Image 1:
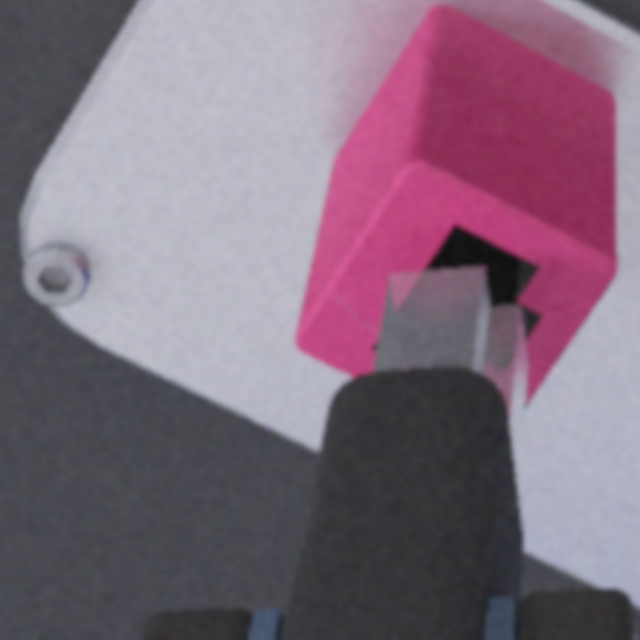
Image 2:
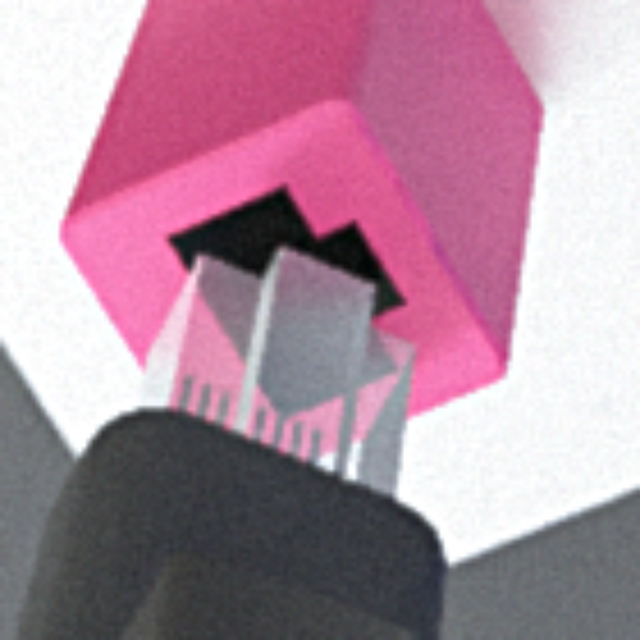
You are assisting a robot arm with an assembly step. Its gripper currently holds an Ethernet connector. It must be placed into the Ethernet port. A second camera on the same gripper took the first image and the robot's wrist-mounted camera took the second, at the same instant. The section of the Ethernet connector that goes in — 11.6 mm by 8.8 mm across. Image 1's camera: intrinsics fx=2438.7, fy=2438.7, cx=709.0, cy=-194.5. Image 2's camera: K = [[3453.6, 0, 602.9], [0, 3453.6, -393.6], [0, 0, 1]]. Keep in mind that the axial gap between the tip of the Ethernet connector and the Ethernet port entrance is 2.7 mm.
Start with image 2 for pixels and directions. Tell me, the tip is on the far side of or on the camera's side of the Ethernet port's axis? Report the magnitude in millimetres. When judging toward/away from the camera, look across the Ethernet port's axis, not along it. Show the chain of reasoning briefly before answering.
Image 2: tip at x=282, y=347, Ethernet port at x=282, y=304
Image 1: tip at x=446, y=337, Ethernet port at x=455, y=308
Let g be the gap along the axis, d the offset away from image 2's camera, and s the offset to the right in image 2
s ≈ 0.5 mm
In image 2 it looks 2.0 mm out along the axis: 0.55 g + 0.84 d = 2.0
In image 1 it looks -0.4 mm across the axis (right is positive): -0.92 d + 0.4 s = -0.4
Solving: g = 2.6 mm, d = 0.7 mm
So: 0.7 mm to the far side
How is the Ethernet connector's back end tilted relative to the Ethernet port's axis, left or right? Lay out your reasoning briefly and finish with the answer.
Tip at x=282, y=347
10 mm back along its center line: x=259, y=473
If it were straight, that would be at x=252, y=465
The difference has a component of 8.5 px right
At about 21.36 px/mm, that's 8.5 / 21.36 = 0.4 mm
Its back end leans asin(0.4 / 10) = 2° that way, so its tip points left
So: Right
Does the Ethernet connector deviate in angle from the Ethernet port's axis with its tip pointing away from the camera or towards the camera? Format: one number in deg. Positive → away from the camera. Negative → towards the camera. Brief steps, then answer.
If it were straight, the Ethernet connector would be seen about 34° from end-on
It's seen about 36° from end-on
Its back end leans 36 - 34 = 2° away from the camera, so its tip points towards the camera
So: -2
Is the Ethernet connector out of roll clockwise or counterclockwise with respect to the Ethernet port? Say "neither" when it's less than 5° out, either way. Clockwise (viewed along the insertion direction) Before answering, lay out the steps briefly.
Across its tip, its midline runs from x=175, y=302 to x=388, y=392
Matched to the Ethernet port, that would run from x=224, y=258 to x=339, y=433
So it's rolled about 36° counterclockwise
So: Counterclockwise
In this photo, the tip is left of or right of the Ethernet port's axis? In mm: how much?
0.5 mm right
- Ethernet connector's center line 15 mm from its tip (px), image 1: x=428, y=475
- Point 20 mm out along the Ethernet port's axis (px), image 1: x=437, y=478
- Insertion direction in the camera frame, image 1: [-0.04, -0.35, 0.94]
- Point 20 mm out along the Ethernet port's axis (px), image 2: x=220, y=546
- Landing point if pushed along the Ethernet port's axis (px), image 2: x=290, y=317
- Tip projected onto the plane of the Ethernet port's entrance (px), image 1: x=449, y=316
